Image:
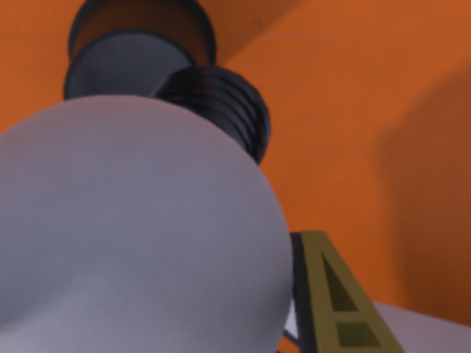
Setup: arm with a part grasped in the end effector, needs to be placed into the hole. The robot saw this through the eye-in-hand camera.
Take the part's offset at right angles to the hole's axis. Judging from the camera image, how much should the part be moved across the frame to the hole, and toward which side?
15.5 mm toward the left
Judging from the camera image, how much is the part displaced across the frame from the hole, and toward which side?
15.5 mm toward the right
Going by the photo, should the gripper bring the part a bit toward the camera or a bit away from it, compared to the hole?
A bit toward the camera, 2.5 mm.
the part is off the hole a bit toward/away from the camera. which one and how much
away, 2.5 mm
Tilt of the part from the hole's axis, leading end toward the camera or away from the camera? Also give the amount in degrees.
Toward, 4°
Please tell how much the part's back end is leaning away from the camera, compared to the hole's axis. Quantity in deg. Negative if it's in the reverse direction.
4
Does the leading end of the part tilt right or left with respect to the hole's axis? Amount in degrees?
Right, 14°
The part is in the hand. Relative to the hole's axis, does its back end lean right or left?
Left
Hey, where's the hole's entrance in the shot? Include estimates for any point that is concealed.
(135, 97)
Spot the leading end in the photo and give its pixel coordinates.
(210, 121)
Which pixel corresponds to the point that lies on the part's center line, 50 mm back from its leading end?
(133, 245)
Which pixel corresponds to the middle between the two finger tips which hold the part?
(118, 248)
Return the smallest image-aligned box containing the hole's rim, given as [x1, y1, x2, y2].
[69, 34, 200, 157]
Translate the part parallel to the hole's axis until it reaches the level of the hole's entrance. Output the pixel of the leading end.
(211, 115)
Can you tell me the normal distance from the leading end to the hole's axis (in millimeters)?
15.7 mm
